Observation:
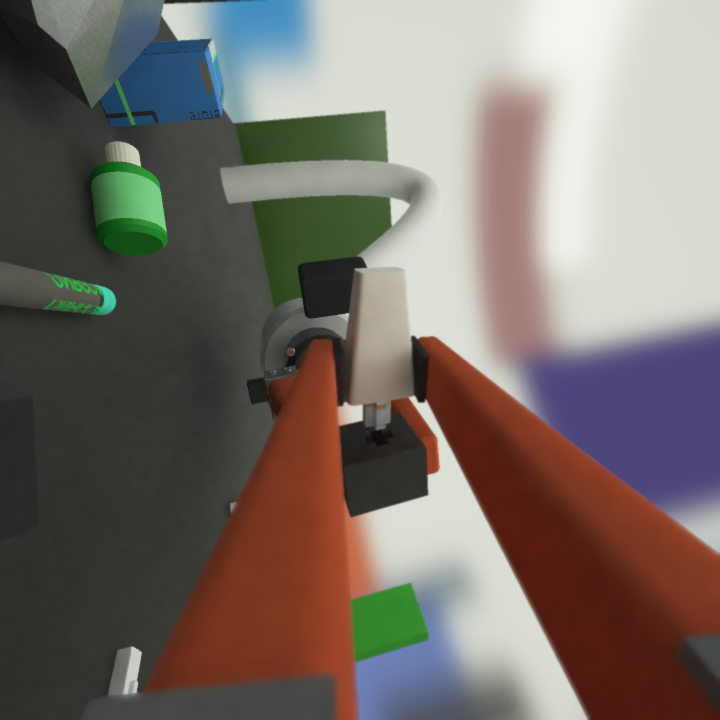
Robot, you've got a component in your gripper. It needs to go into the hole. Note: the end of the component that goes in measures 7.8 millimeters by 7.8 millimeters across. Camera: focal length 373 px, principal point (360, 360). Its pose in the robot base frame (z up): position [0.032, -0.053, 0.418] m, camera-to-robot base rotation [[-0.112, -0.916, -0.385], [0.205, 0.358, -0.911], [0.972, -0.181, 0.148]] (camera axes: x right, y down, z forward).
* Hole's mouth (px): (377, 436)
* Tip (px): (376, 422)
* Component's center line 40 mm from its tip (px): (379, 289)
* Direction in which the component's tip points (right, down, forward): [0.00, 0.92, 0.39]
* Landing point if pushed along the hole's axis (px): (377, 436)
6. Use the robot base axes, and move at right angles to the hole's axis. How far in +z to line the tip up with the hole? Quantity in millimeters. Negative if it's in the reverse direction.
0.1
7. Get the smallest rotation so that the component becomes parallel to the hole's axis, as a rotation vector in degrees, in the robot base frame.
[0, 6, -2]
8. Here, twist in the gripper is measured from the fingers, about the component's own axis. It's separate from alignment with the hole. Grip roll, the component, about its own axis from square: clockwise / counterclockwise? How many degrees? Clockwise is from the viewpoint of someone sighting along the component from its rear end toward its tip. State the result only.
Counterclockwise, 13°
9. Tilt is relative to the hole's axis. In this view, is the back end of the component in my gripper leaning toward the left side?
No
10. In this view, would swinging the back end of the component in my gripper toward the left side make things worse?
No
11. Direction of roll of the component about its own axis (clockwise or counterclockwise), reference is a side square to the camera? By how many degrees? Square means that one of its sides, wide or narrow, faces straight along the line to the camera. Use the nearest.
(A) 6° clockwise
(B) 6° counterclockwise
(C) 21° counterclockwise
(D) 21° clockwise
C
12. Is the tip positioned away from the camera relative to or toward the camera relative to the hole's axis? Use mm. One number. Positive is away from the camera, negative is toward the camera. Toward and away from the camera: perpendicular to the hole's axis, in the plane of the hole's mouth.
0.0
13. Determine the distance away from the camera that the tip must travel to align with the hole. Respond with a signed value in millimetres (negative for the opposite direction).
0.0
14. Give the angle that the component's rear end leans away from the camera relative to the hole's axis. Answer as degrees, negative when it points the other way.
0
